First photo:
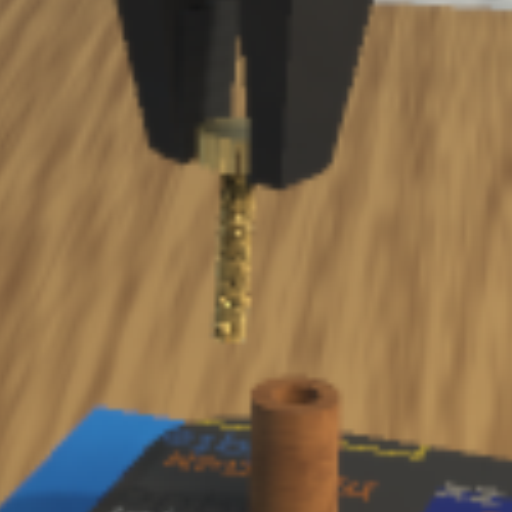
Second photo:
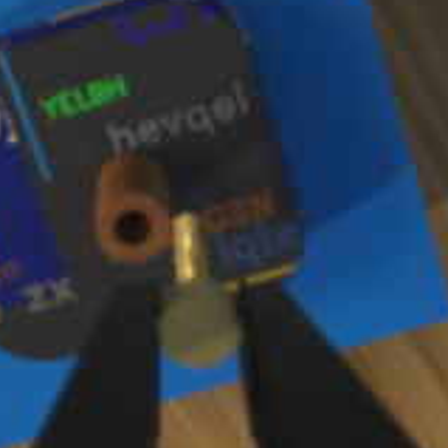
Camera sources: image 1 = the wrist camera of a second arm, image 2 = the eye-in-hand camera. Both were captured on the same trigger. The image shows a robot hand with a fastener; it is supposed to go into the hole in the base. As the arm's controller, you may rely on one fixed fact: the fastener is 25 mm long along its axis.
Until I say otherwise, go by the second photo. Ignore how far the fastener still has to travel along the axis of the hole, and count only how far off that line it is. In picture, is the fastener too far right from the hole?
Yes

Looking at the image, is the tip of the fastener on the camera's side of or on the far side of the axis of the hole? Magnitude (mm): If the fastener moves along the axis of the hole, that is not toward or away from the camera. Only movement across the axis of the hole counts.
2.7 mm to the camera's side

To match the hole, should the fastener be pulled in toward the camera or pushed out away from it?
Pushed out

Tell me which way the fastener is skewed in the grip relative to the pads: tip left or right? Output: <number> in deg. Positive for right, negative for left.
0

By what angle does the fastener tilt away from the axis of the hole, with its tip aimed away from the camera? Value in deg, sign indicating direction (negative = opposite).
-4

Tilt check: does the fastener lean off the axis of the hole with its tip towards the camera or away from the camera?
towards

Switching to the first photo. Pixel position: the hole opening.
(296, 394)

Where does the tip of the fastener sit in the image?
(229, 337)

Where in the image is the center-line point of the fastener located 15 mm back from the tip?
(236, 213)

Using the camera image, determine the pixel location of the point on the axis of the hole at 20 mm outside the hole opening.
(300, 233)

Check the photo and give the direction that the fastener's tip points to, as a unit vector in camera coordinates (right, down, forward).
[-0.10, 0.91, 0.39]

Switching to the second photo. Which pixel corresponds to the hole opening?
(132, 228)

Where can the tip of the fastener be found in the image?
(188, 226)

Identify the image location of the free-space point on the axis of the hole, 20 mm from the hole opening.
(131, 297)

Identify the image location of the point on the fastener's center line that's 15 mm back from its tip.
(194, 286)

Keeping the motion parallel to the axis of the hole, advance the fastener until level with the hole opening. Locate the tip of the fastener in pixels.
(186, 208)

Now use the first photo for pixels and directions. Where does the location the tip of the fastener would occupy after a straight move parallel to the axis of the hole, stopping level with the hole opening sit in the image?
(229, 385)

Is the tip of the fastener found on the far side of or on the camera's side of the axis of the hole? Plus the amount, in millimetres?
2.0 mm to the far side

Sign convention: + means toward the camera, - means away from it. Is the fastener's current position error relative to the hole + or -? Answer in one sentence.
The error is -.
